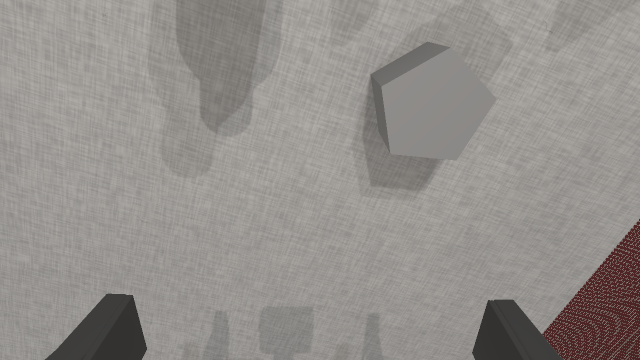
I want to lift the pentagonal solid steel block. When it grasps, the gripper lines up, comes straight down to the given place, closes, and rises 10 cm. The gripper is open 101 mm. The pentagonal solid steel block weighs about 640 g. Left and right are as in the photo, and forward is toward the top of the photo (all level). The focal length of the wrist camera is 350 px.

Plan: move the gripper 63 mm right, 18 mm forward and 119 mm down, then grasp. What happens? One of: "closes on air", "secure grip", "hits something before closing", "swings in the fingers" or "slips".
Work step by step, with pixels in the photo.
Open fingertips: (335, 137) and (506, 141)
Their height above the table: 13 mm
Way in: clear.
The fingers overlap it by 26 mm from their tips.
Width at the pads: 41 mm
Once gripped, the pads press on it about 20° from head-on.
Weight: about 640 g
Center of mass: (424, 102), 21 mm horizontally from the middle of where it's gripped
The pads can hold that.
Answer: secure grip
